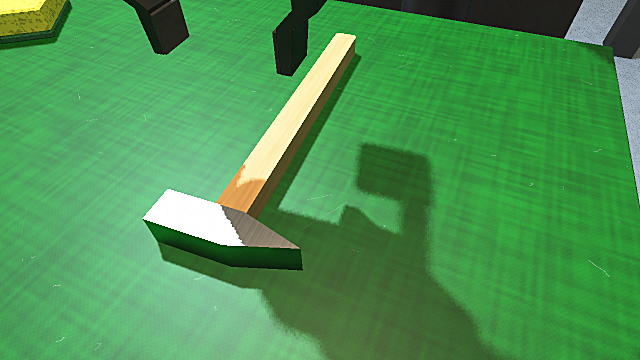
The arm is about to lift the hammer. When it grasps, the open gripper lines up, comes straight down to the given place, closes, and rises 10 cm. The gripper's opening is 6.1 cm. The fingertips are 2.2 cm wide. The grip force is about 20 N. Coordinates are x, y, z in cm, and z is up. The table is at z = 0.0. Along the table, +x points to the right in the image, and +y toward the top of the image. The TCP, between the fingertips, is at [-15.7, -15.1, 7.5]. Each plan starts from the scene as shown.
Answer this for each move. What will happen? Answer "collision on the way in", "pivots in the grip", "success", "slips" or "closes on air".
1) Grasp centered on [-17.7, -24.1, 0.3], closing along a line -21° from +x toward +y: closes on air
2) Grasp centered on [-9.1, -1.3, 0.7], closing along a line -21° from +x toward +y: pivots in the grip
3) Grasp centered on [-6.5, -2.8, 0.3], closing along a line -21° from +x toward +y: collision on the way in
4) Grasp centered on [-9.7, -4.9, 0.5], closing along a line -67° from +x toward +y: collision on the way in
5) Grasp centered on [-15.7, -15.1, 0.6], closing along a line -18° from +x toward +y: success
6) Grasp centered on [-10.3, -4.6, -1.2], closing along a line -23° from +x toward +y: collision on the way in
